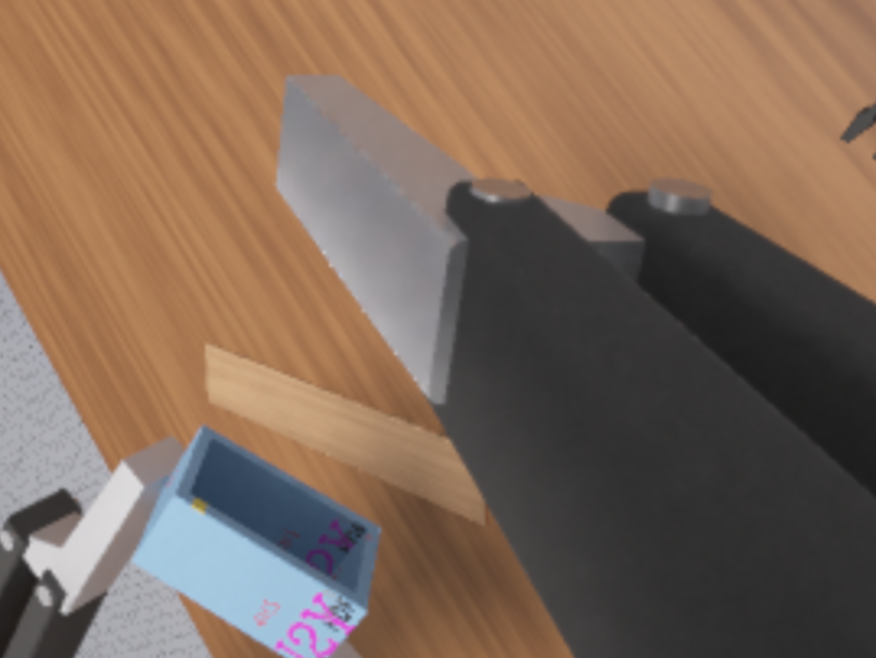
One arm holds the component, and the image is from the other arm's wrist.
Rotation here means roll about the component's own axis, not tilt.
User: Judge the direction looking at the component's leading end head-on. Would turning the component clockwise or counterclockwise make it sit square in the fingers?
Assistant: clockwise

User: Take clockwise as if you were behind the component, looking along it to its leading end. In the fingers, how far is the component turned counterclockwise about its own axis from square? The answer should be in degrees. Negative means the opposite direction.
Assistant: -28

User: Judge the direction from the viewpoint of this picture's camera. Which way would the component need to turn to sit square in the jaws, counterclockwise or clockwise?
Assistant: clockwise

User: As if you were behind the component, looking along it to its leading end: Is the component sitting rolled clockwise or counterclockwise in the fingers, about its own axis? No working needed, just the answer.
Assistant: clockwise
